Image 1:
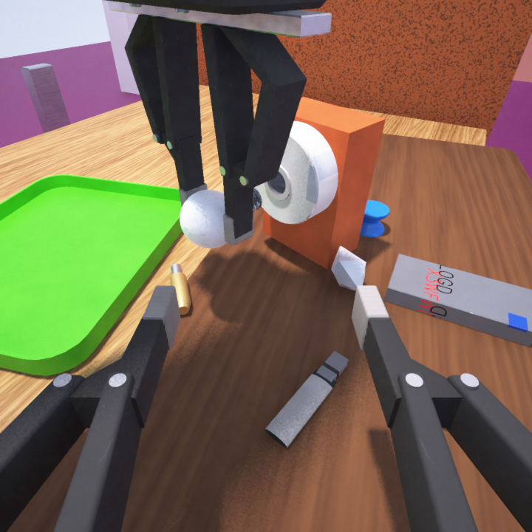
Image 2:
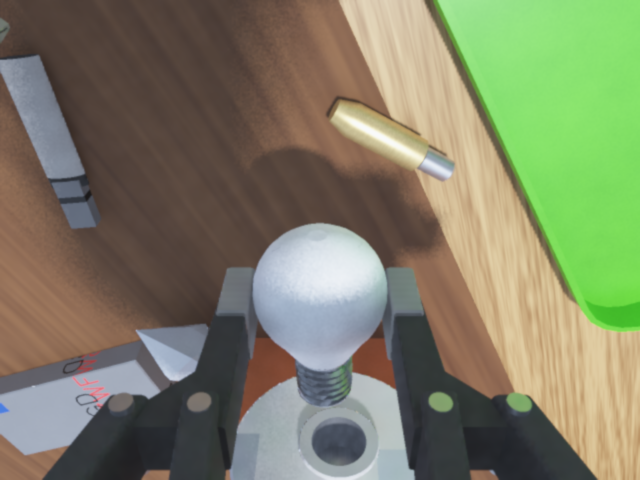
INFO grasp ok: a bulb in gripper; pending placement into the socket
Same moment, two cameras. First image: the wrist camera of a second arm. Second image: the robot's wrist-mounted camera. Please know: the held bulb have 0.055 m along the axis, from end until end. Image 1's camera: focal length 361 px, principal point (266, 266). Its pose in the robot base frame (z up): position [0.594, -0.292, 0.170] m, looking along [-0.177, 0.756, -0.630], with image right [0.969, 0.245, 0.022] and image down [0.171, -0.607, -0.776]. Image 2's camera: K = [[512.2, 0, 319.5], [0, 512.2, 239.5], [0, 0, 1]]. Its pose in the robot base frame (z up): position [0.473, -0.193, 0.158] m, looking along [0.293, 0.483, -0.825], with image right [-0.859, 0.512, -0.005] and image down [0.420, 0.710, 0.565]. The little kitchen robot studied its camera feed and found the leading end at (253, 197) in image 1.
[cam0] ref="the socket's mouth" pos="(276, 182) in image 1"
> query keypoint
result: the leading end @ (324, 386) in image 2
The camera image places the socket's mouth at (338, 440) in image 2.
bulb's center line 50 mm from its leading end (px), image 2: (318, 253)
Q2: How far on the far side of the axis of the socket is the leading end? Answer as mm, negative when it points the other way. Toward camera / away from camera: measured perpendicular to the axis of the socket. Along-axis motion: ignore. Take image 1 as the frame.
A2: -3.6
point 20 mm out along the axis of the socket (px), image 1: (255, 191)
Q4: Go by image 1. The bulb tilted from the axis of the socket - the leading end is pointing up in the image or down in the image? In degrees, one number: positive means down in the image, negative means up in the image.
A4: -1.3
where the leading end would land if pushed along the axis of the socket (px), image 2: (324, 439)
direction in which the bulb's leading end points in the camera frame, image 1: [0.68, -0.45, 0.58]
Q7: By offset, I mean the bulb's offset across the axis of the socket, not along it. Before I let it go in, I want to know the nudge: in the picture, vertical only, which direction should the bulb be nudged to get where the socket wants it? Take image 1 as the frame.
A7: Up
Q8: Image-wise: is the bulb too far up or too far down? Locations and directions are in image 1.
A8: Too far down
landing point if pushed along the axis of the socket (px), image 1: (281, 185)
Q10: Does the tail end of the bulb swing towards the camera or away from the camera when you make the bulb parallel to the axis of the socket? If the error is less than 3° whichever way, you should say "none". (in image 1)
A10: none
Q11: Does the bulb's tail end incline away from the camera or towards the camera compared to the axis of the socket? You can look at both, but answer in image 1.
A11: towards
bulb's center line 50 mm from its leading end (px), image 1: (193, 227)
